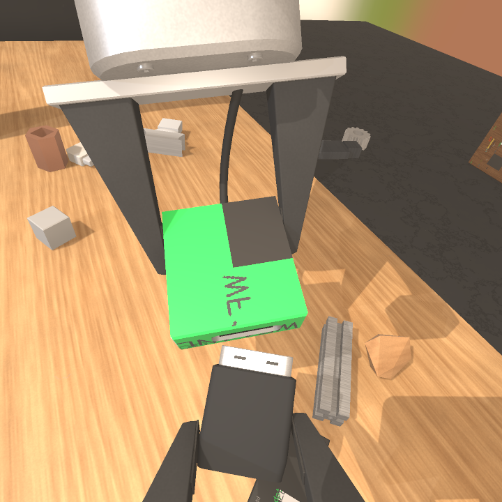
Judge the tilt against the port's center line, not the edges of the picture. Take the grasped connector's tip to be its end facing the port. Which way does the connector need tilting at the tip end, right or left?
Left

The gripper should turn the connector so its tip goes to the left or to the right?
So the tip goes to the left.

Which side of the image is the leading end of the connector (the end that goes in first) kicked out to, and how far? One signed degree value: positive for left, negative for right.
-20°

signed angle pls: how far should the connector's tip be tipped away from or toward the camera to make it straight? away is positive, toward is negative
+10°

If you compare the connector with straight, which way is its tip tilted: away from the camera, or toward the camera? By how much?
Toward the camera, 10 degrees

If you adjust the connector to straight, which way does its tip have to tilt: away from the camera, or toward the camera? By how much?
Away from the camera, 10 degrees

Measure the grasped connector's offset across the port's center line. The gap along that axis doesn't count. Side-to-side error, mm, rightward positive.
2.6 mm

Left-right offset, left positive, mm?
-2.6 mm
